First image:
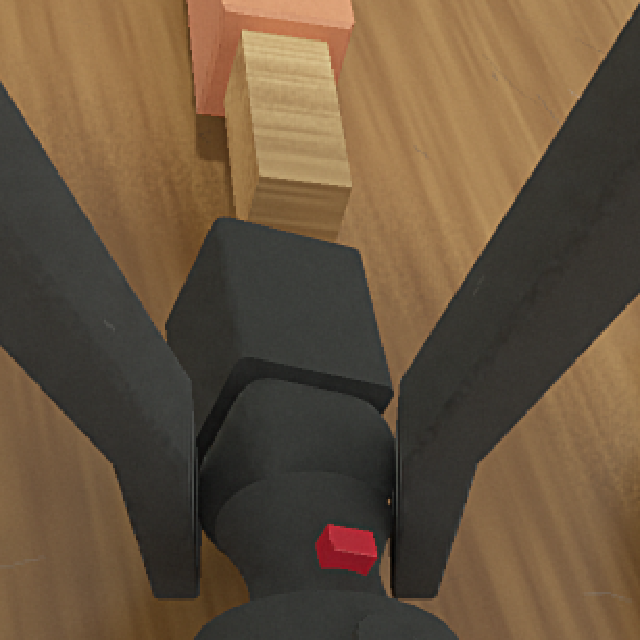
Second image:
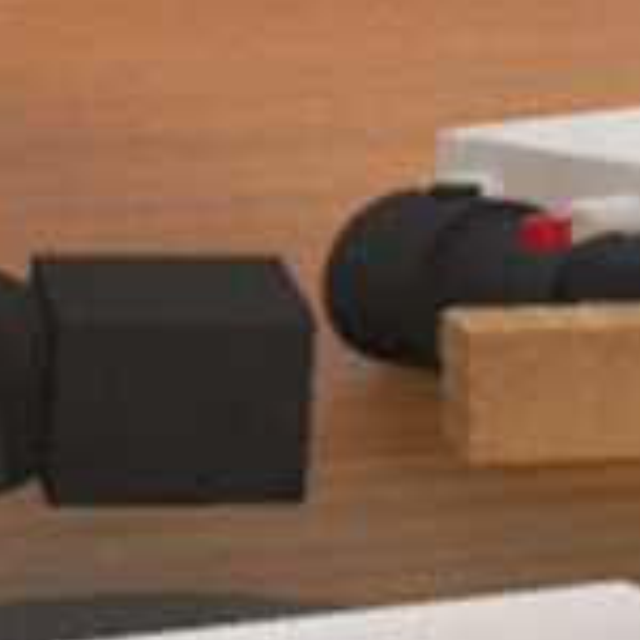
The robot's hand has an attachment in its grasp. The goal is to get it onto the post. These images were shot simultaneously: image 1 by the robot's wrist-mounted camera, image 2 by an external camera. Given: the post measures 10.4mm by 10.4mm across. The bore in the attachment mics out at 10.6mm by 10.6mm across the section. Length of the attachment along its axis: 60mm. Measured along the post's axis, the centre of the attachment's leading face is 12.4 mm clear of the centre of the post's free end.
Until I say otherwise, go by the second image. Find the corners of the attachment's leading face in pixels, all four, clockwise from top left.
(279, 249), (318, 316), (307, 510), (268, 435)

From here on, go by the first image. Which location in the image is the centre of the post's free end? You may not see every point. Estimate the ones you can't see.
(295, 218)

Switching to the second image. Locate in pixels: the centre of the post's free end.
(455, 385)

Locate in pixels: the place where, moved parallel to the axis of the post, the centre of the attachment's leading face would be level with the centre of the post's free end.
(443, 372)

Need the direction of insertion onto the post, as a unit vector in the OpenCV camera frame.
[1.00, -0.02, 0.09]

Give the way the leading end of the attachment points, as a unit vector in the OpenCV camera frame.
[0.99, 0.01, 0.13]

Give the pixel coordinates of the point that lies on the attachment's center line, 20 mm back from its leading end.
(48, 379)

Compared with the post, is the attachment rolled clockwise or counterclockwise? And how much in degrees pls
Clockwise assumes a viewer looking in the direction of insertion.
clockwise, 10.1°

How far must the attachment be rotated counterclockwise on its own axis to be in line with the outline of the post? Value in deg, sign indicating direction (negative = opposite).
+10.1

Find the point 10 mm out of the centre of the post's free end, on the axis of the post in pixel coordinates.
(332, 389)

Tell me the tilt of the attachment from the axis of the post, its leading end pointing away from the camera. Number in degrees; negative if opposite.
+2.3

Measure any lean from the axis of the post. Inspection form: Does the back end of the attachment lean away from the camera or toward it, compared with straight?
The back end leans 2.3° toward the camera.

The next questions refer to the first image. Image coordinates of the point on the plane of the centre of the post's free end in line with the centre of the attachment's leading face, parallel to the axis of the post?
(252, 211)

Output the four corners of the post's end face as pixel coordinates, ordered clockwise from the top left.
(259, 175), (352, 187), (329, 258), (239, 248)

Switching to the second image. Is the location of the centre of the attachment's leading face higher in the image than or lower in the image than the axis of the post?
higher

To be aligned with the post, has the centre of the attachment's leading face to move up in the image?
no

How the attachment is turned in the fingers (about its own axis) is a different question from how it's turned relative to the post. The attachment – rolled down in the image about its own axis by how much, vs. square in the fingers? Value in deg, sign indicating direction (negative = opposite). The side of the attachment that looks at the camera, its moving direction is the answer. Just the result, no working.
+23.0

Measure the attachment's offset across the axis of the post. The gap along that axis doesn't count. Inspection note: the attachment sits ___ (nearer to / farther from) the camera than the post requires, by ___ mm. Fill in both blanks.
Farther from, 5 mm

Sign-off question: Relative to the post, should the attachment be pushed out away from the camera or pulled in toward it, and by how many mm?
In toward the camera, 5 mm

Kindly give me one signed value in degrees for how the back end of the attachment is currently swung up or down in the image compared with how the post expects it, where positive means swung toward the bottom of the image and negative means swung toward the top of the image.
-1.5°

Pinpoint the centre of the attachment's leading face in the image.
(292, 377)

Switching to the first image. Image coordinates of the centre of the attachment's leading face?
(261, 289)

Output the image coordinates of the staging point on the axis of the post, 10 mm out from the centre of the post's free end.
(304, 280)

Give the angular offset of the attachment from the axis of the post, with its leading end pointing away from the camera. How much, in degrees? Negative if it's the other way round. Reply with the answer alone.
+1.2

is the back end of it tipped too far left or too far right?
right

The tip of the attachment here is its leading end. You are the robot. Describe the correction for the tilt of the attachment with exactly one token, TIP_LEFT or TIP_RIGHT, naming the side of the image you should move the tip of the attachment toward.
TIP_RIGHT
